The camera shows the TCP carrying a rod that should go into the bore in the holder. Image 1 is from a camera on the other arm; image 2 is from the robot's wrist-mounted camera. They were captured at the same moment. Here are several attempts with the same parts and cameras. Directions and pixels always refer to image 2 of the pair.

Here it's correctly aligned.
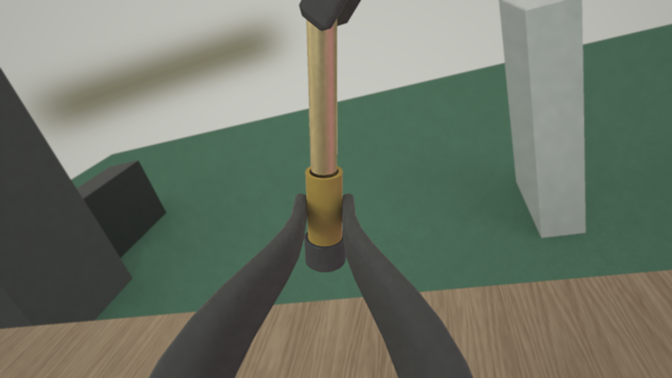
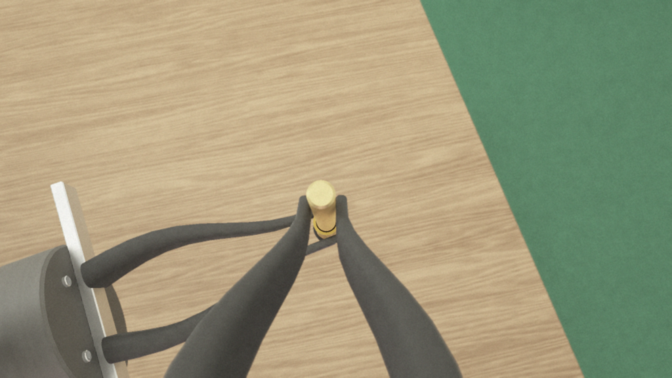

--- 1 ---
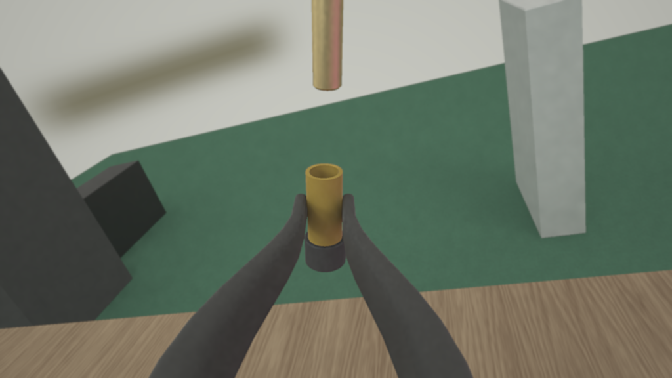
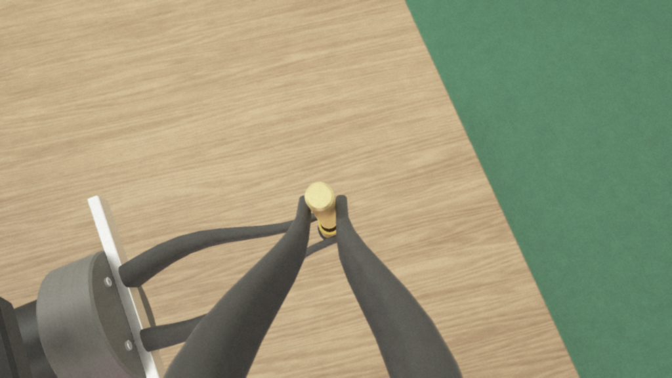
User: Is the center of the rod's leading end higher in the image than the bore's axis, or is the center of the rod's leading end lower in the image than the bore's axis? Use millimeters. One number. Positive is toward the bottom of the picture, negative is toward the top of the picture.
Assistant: 1.6
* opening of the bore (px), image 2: (329, 223)
